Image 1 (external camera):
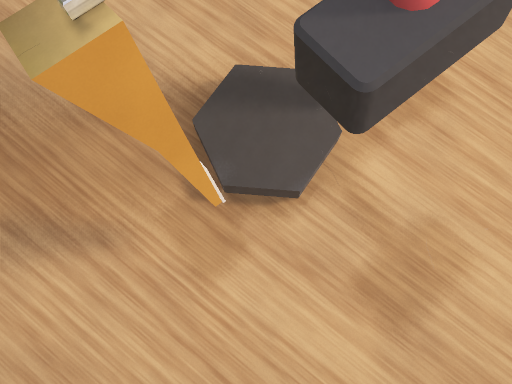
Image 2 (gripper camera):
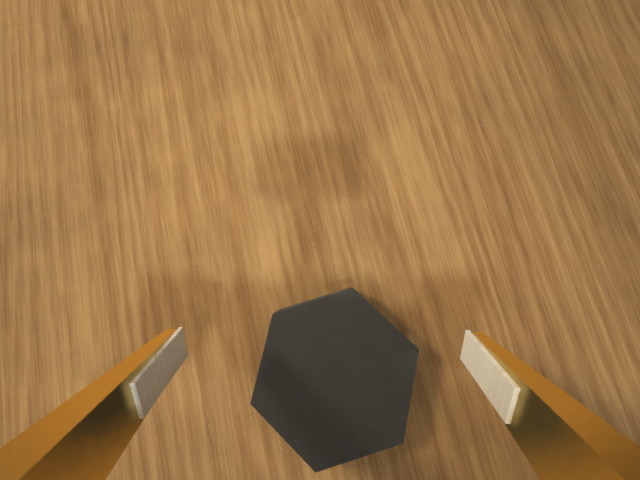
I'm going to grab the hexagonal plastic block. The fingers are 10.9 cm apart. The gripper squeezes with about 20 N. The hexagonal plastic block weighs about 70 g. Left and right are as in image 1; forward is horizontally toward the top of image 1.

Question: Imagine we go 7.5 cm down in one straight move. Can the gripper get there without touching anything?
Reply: No.
